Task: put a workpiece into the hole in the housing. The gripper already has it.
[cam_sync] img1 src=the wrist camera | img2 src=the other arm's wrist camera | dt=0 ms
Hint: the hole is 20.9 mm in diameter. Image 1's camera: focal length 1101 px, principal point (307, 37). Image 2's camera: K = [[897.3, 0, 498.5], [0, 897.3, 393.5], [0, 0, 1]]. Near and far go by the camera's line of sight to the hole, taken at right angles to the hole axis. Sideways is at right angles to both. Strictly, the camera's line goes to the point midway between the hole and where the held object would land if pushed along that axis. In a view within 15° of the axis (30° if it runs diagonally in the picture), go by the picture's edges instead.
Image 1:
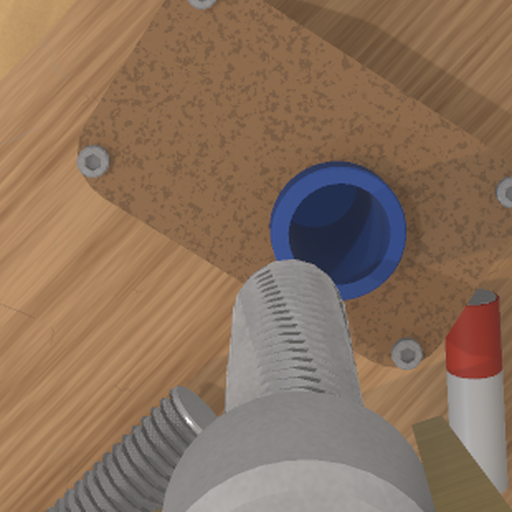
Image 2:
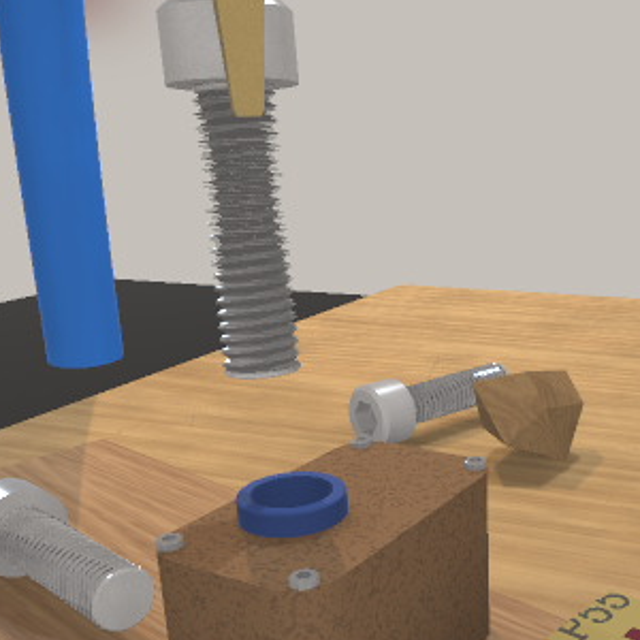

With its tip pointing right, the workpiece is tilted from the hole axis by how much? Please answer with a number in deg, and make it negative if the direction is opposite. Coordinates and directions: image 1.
4
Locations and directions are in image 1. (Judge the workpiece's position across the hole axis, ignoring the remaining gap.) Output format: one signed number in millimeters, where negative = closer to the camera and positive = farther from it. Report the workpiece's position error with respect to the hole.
2.0
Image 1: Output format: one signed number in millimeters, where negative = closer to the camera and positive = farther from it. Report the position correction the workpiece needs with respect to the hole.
-2.0
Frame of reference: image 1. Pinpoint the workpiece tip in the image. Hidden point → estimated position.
(289, 312)
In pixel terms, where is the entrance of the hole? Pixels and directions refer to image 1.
(339, 234)
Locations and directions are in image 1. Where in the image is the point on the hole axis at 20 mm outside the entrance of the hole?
(353, 260)
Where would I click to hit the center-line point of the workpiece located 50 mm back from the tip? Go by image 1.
(295, 441)
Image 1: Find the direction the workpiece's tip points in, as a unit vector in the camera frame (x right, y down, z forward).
[-0.03, -0.09, 1.00]
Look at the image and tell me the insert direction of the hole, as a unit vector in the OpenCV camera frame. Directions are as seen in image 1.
[-0.09, -0.07, 0.99]
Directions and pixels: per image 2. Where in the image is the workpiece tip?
(262, 371)
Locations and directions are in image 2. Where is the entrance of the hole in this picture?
(291, 491)
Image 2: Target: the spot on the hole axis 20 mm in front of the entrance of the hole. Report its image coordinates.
(285, 416)
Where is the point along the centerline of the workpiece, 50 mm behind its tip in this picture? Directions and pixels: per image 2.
(242, 172)
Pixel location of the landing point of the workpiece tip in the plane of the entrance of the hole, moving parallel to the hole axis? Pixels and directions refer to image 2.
(272, 474)
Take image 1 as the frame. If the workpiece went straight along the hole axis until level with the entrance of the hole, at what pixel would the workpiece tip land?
(278, 268)
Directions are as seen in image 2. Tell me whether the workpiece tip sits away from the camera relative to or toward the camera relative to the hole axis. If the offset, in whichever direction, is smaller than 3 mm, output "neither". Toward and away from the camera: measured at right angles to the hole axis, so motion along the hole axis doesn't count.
Away
